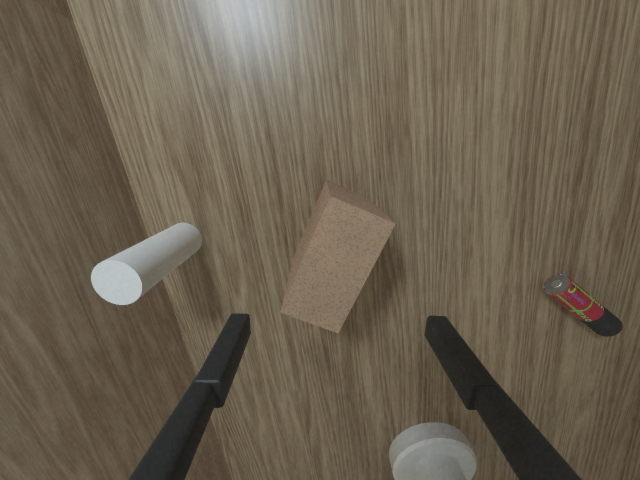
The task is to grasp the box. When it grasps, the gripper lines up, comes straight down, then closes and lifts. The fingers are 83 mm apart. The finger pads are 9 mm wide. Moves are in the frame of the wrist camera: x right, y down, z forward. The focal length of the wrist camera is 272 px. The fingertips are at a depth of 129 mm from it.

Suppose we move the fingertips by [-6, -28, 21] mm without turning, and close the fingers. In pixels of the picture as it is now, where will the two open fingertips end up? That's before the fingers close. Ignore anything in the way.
[249, 262] and [400, 264]

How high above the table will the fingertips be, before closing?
80 mm

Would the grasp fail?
No.
